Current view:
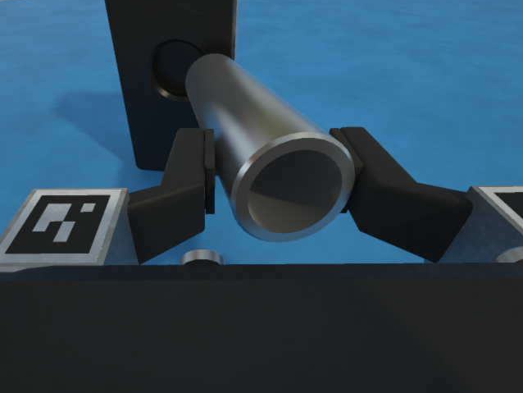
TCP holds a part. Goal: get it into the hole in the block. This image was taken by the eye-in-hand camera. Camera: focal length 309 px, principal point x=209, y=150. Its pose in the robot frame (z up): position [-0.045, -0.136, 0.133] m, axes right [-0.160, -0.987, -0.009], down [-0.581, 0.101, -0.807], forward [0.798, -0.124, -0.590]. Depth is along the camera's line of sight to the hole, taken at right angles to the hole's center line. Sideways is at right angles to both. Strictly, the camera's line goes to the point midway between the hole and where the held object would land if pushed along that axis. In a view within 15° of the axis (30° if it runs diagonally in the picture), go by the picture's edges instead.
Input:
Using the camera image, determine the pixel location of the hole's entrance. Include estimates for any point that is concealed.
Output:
x=179, y=72

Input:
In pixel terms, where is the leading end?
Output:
x=213, y=83

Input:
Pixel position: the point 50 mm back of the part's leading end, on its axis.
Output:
x=240, y=119

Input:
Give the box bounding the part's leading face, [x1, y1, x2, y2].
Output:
[185, 53, 241, 110]

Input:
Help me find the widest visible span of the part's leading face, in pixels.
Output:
58 px

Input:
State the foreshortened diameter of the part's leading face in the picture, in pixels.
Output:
55 px

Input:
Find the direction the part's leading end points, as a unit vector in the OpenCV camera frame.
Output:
[-0.17, -0.44, 0.88]

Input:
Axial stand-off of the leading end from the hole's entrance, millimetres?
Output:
13.0 mm

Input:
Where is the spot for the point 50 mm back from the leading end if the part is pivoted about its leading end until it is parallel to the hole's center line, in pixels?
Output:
x=197, y=141

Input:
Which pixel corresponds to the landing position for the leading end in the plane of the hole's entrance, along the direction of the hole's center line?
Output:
x=216, y=73

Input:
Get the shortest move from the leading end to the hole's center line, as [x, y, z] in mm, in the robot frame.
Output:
[5.7, 19.2, -0.5]

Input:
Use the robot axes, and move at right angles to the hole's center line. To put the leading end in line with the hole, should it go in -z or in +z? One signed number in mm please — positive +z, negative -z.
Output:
-0.5

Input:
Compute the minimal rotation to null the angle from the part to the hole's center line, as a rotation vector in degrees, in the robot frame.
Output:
[-3, -9, -17]

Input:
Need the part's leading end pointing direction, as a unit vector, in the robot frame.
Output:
[0.99, 0.01, -0.16]

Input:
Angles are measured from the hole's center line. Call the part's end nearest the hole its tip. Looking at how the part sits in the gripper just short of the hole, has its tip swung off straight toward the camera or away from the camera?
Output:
Its tip has swung 16° away from the camera.

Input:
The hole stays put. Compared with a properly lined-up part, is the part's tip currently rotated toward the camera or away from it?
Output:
The tip is rotated 16° away from the camera.

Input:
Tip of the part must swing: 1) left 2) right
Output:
2

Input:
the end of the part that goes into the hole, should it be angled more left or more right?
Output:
right

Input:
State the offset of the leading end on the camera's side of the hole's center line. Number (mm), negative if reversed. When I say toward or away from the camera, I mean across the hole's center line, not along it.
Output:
8.4

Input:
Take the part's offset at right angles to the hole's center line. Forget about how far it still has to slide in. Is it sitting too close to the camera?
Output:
Yes
